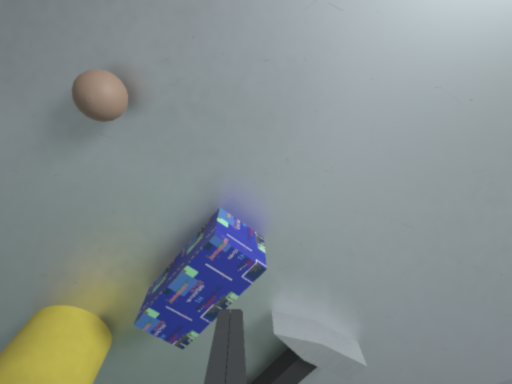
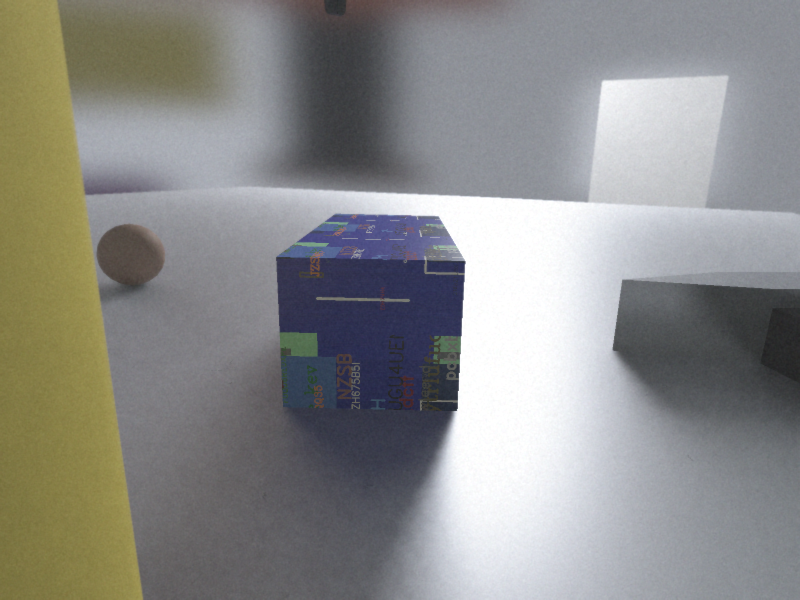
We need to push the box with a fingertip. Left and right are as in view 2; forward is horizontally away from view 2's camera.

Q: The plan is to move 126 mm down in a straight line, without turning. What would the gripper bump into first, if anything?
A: Nothing
